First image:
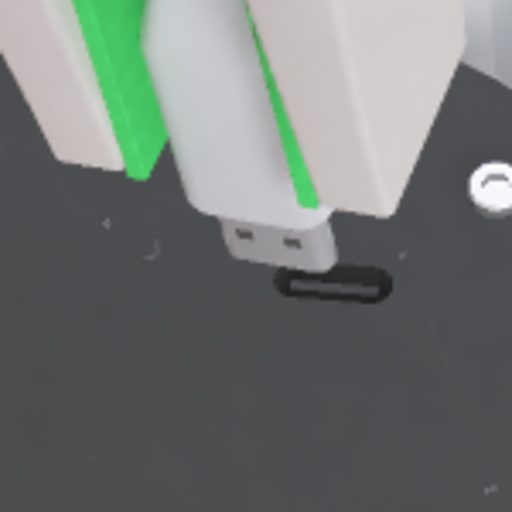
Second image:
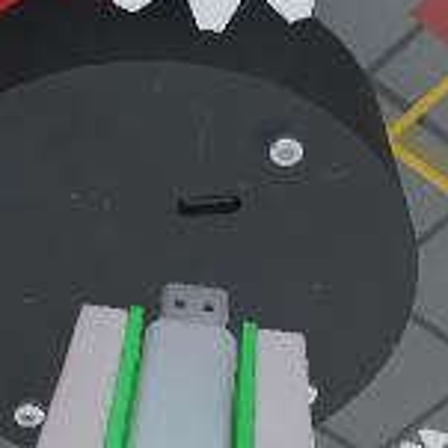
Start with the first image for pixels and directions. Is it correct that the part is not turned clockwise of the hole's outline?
No
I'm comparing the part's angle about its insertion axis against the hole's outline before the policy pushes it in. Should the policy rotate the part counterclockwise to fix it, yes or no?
Yes.
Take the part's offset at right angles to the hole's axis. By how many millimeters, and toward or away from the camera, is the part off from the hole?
3.2 mm toward the camera.
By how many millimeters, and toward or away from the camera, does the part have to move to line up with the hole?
3.2 mm away from the camera.
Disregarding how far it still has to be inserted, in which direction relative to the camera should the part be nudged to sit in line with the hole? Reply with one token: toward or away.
away
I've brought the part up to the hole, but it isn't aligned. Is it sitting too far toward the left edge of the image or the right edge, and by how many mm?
The left edge, 3.3 mm
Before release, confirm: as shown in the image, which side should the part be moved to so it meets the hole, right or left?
Right
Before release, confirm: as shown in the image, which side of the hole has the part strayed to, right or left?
Left
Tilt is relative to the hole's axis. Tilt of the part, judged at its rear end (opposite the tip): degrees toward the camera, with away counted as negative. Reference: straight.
-5°
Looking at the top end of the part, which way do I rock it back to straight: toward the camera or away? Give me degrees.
Toward the camera, 5°
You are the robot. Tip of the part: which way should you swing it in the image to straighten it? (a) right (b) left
b
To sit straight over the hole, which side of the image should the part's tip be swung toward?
Left
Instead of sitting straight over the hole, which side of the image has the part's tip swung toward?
Right
